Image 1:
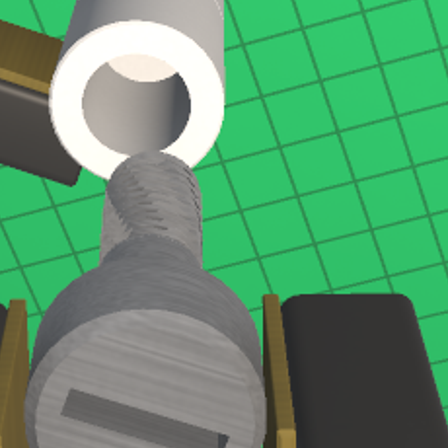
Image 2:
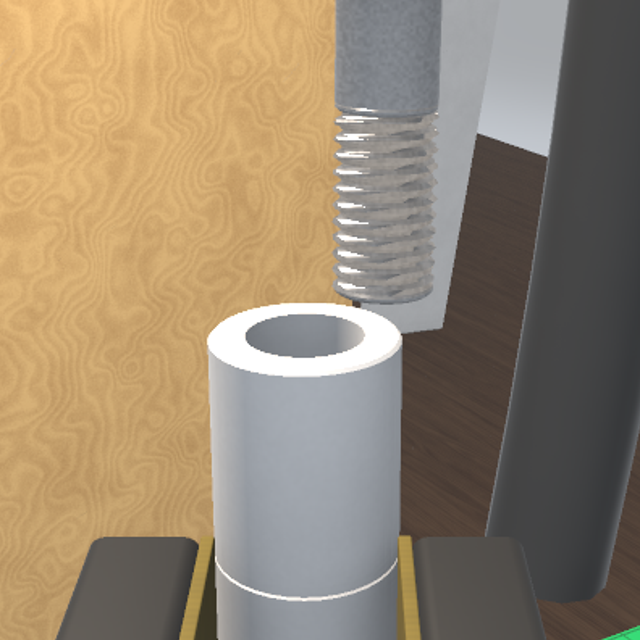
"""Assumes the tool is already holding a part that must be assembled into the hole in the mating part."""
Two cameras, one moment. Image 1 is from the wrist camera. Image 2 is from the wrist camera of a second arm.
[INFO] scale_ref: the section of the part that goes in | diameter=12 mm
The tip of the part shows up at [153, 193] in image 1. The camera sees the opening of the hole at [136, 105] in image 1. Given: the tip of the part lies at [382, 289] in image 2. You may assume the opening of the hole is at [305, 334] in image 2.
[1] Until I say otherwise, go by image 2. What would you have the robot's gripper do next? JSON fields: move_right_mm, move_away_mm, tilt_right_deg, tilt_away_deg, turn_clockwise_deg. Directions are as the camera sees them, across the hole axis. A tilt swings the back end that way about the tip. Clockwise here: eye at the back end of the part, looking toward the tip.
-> {"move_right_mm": -8.9, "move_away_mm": -5.4, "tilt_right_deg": -1, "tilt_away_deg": -2, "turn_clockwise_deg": 0}
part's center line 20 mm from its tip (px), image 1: [150, 274]
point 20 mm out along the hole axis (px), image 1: [126, 172]
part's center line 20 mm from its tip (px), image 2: [386, 119]
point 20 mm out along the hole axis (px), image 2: [303, 161]
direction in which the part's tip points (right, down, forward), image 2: [-0.01, 0.97, 0.25]
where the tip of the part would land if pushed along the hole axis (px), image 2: [382, 317]
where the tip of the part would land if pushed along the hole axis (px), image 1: [154, 181]
